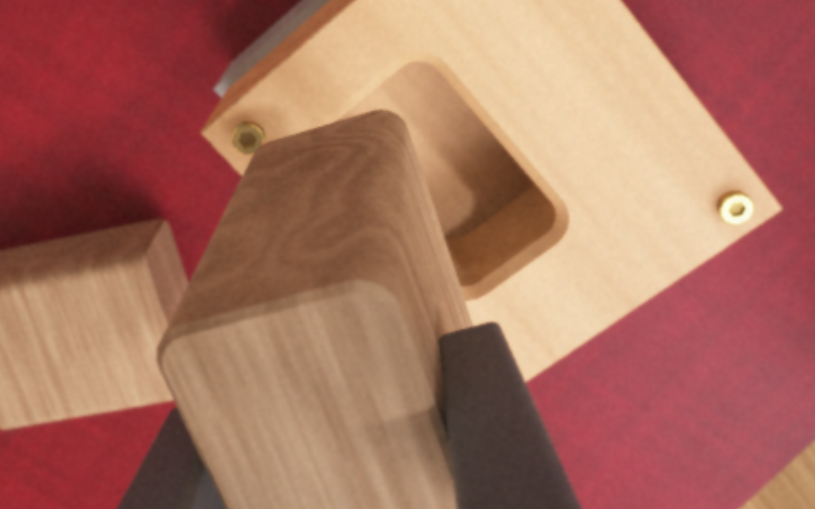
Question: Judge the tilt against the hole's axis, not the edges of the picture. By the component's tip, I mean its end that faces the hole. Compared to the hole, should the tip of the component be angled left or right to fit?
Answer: Left.

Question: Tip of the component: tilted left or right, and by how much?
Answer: Right by 2°

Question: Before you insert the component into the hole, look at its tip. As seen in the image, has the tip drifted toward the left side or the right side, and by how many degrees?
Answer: The right side, 2 degrees

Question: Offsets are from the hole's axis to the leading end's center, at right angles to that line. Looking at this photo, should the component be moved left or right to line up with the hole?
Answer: It should be moved right.

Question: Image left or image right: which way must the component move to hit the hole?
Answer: Image right

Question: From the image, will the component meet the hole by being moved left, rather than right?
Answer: No

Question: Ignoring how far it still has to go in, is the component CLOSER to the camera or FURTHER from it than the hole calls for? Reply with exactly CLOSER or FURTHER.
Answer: CLOSER

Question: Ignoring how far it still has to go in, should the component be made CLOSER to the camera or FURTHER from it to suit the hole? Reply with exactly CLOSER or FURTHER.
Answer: FURTHER

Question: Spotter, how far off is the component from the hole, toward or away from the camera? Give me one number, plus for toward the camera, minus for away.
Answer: +2 mm

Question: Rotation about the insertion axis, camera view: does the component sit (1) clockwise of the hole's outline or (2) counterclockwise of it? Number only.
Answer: 1

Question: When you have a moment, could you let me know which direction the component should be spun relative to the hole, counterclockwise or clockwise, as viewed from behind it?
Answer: Counterclockwise
